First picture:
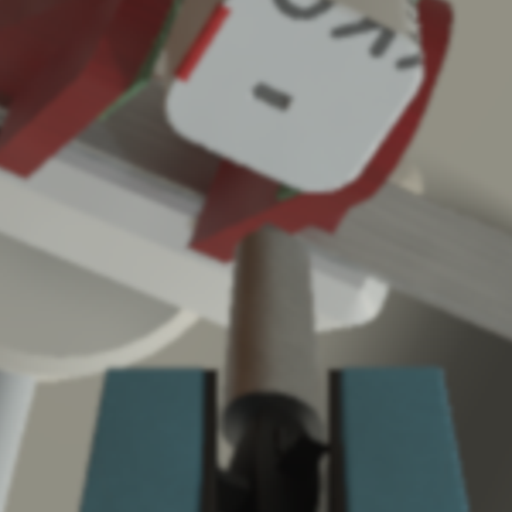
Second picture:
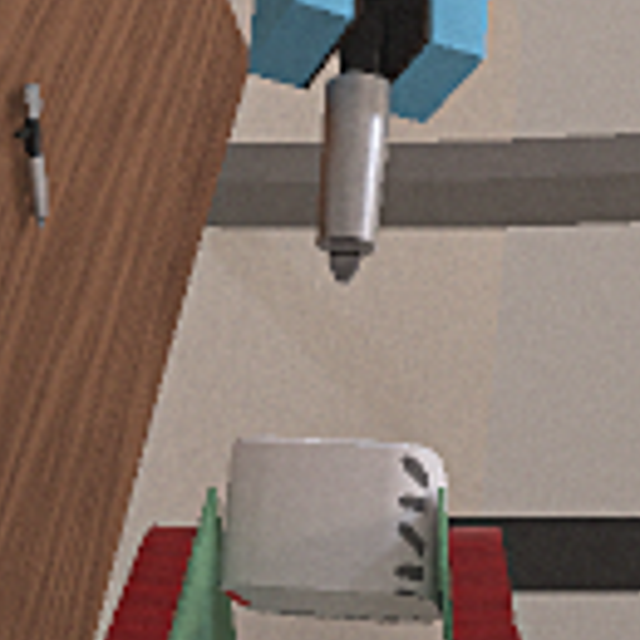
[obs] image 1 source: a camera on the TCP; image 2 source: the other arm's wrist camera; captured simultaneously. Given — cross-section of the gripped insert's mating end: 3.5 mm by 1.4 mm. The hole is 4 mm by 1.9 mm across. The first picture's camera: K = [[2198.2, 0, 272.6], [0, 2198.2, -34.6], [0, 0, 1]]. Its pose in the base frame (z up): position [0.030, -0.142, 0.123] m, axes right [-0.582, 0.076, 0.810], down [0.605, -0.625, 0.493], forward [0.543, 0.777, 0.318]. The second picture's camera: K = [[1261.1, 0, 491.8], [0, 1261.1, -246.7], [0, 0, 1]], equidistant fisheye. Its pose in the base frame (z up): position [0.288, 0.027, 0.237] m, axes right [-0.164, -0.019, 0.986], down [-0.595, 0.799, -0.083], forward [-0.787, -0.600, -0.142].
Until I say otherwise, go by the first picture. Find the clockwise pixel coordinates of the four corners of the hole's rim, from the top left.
[258, 81], [294, 98], [284, 112], [248, 95]
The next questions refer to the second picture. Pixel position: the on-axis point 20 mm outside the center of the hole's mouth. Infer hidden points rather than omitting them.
[341, 294]
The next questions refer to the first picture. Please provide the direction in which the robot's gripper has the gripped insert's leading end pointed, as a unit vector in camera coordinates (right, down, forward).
[0.00, -0.49, 0.87]
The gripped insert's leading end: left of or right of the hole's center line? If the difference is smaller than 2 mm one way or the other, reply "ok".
ok
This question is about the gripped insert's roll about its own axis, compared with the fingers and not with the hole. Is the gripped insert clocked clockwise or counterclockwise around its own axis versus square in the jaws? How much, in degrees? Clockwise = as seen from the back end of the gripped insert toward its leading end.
clockwise, 29 deg
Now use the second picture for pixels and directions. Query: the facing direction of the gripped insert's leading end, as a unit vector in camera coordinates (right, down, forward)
[-0.01, 0.67, -0.74]
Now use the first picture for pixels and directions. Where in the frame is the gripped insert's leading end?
[272, 228]
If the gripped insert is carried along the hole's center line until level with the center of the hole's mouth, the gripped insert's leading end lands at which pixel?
[271, 97]
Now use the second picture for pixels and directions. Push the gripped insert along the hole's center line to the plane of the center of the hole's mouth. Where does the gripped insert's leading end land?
[328, 460]
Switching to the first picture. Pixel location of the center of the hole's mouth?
[271, 96]
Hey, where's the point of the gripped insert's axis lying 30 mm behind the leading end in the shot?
[272, 457]
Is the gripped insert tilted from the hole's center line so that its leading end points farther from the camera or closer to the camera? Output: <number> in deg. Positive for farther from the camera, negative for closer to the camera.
0
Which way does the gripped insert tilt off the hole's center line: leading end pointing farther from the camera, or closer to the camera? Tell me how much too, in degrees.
0 deg
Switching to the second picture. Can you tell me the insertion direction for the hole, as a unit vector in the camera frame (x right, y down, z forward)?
[-0.02, 0.67, -0.74]
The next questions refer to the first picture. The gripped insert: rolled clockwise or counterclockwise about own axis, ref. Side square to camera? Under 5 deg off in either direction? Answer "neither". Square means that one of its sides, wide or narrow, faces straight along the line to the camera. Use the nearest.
clockwise
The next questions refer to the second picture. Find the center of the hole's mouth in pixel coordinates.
[328, 460]
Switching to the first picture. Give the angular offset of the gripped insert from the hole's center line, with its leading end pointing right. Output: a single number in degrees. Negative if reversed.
0
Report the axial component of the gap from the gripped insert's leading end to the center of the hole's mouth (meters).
0.022 m
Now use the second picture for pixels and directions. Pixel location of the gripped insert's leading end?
[342, 281]
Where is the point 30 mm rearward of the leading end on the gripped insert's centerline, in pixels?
[361, 65]
